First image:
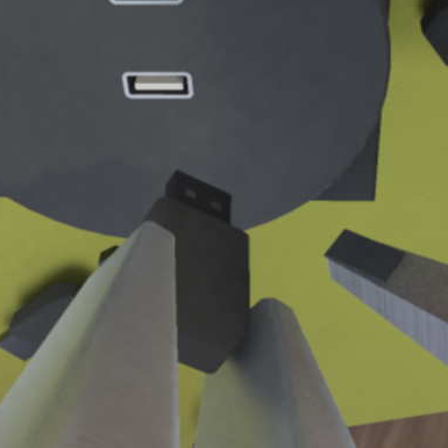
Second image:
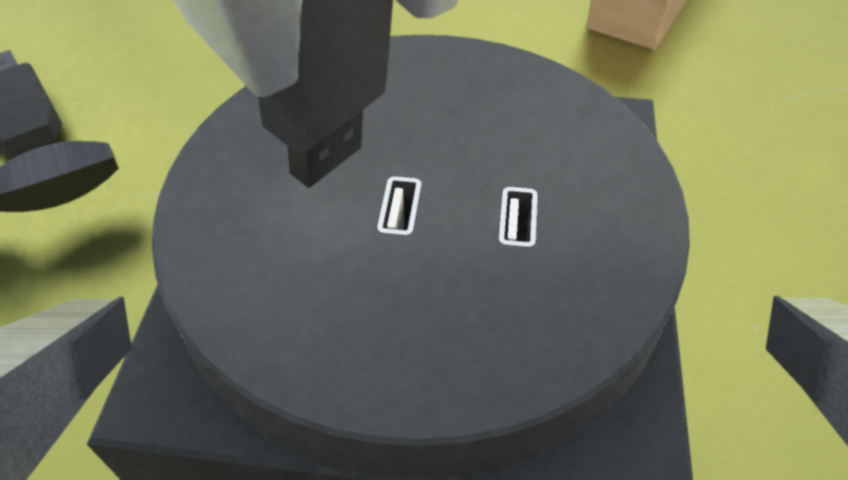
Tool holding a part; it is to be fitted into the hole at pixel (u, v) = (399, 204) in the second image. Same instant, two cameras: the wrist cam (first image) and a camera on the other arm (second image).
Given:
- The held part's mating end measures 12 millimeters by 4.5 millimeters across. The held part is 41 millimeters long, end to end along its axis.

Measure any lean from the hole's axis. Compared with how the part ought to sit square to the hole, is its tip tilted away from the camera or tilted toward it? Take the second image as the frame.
Away from the camera
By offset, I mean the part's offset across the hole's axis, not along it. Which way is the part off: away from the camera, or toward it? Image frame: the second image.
toward
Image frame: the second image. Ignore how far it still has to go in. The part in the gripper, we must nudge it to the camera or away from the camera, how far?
Away from the camera, 6.8 mm.
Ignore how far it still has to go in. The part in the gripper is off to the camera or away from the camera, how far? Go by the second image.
To the camera, 6.8 mm.
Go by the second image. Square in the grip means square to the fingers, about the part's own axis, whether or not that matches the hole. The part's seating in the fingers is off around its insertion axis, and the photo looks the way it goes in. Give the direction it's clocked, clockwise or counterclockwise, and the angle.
counterclockwise, 10°
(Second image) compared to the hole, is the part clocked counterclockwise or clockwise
clockwise
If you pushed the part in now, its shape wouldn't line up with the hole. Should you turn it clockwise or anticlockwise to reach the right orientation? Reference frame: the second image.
Turn it anticlockwise.
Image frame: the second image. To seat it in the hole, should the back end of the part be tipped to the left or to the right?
left
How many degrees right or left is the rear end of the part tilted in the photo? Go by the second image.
6° right.
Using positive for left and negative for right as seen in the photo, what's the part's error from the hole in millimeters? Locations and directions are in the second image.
+11.8 mm
